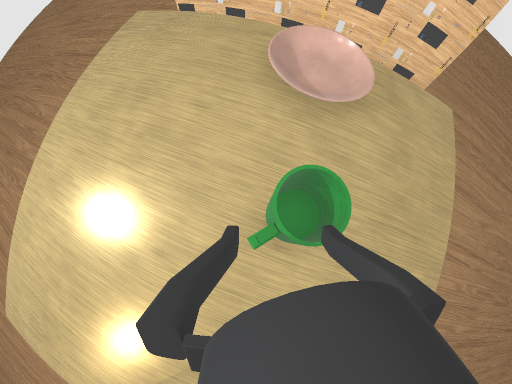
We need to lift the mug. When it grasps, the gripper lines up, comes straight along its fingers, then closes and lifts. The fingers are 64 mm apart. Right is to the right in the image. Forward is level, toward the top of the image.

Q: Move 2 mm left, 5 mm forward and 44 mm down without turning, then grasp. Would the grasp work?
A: No.

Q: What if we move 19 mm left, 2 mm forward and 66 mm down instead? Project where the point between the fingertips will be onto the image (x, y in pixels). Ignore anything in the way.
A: (255, 234)

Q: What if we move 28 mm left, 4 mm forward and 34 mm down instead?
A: (245, 231)

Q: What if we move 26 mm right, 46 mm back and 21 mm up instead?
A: (321, 299)

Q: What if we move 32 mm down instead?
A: (276, 235)

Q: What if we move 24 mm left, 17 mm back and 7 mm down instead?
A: (250, 257)

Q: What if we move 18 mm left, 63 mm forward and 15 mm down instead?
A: (257, 162)

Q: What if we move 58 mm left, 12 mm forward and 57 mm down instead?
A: (217, 223)
